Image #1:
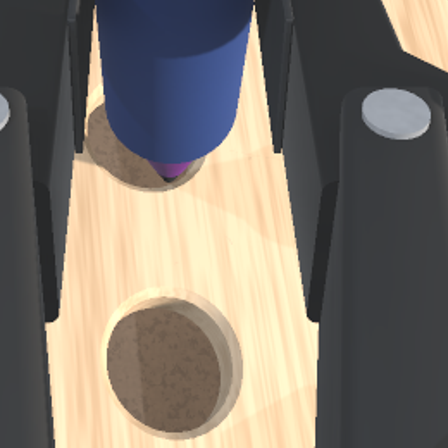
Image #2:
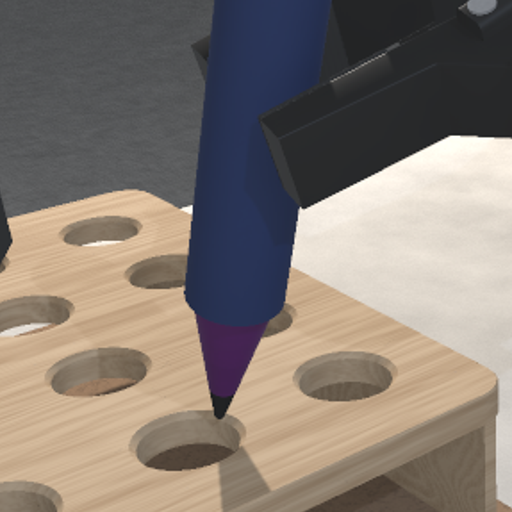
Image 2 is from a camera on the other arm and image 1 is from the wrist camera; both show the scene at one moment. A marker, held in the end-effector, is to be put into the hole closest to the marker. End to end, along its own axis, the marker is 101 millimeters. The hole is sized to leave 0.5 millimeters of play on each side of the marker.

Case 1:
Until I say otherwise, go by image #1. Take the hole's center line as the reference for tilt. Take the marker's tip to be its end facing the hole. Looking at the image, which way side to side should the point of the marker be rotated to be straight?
Left
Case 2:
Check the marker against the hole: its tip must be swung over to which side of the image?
Left
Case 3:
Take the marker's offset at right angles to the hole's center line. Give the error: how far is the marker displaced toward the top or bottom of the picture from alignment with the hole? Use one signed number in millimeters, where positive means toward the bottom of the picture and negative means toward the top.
+8 mm
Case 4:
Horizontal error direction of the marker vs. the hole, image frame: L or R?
R
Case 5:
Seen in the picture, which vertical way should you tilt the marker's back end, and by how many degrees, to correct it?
Up, 4°
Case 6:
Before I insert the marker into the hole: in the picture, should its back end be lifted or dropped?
Lifted
